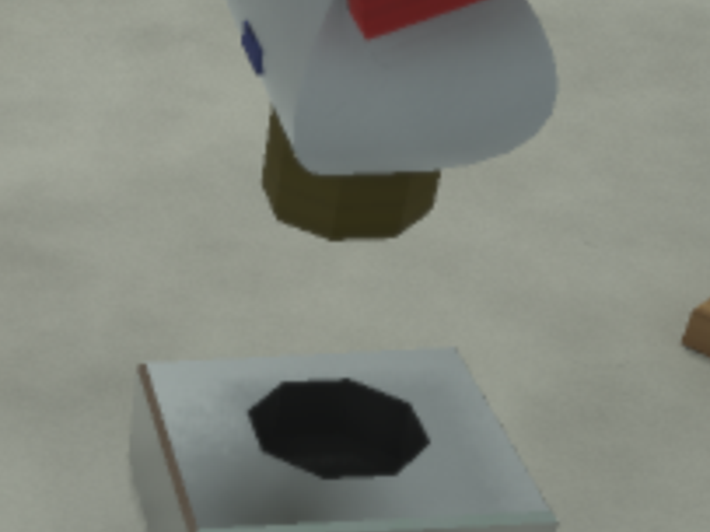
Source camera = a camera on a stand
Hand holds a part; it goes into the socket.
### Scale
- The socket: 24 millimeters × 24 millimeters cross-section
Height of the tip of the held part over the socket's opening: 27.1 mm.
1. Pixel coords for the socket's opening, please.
[337, 427]
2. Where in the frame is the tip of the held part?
[344, 202]
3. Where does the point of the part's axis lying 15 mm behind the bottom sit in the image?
[362, 100]
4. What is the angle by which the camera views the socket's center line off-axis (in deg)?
55.6
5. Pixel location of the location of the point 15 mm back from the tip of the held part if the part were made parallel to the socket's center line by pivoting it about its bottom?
[362, 100]
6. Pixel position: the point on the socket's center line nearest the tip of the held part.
[369, 259]
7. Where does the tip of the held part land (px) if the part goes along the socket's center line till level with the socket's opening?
[315, 366]
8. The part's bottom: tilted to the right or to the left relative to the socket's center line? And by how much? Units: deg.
0.1° right
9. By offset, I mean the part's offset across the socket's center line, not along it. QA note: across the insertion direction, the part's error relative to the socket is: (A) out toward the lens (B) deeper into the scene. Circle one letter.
B
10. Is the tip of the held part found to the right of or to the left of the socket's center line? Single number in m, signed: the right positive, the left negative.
-0.0046
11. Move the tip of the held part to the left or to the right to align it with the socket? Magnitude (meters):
0.0046 m right
